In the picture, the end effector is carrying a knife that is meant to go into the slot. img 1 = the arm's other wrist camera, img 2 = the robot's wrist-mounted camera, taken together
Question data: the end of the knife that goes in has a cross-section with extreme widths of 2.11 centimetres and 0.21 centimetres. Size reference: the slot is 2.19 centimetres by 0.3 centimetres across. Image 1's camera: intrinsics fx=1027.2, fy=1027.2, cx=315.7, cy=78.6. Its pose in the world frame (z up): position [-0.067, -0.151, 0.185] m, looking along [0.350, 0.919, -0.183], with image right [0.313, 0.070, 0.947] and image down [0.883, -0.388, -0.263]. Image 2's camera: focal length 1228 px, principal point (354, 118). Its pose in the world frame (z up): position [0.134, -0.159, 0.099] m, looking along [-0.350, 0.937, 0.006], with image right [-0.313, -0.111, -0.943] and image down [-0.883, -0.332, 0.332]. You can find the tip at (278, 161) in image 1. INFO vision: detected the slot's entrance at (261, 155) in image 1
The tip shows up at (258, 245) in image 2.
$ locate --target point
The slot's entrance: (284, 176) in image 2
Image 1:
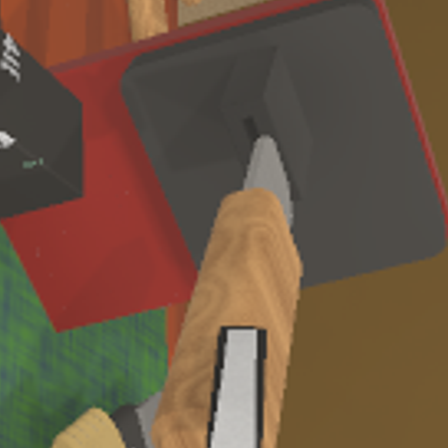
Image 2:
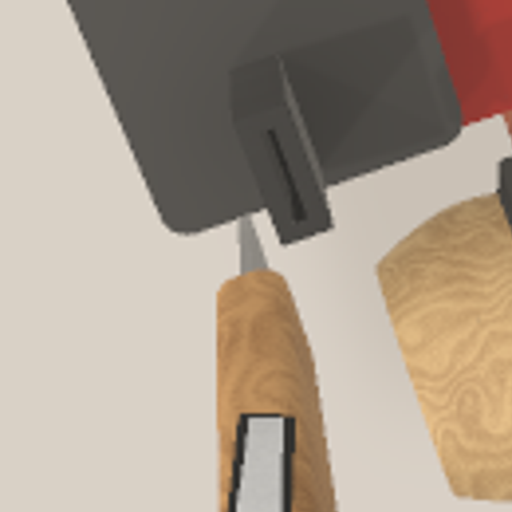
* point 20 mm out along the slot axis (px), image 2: (290, 214)
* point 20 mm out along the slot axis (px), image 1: (251, 193)
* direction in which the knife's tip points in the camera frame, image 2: [-0.11, -0.33, 0.94]
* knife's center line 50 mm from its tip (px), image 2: (270, 378)
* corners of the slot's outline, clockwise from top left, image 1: (241, 119), (252, 116), (280, 190), (270, 193)
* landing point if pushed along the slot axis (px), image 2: (255, 210)
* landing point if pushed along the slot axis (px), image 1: (285, 129)
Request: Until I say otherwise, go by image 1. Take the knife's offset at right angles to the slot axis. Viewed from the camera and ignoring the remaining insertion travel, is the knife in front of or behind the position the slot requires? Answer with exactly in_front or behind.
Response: in_front
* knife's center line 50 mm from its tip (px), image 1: (251, 281)
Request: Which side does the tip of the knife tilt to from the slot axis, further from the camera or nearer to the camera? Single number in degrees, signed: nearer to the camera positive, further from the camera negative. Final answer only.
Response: 0
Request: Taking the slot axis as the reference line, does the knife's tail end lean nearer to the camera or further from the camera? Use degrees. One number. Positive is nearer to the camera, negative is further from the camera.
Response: 0
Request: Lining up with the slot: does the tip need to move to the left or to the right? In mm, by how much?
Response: left, 4.5 mm
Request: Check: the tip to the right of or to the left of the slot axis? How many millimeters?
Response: right, 4.5 mm
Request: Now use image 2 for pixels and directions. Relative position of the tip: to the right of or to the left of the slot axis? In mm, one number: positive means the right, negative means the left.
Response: -6.9
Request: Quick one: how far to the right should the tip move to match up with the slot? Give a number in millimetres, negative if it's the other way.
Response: 6.9
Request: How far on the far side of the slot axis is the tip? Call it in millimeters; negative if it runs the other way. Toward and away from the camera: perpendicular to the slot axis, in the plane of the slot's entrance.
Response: 7.0
